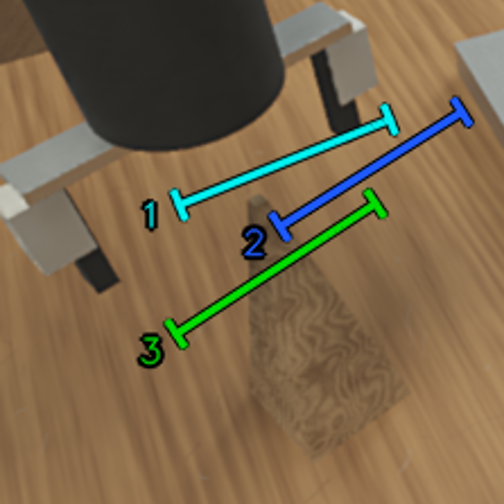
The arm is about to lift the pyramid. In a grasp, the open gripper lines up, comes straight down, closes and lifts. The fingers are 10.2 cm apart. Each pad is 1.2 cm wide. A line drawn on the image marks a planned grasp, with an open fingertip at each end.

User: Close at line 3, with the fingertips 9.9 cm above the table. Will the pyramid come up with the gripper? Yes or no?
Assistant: Yes
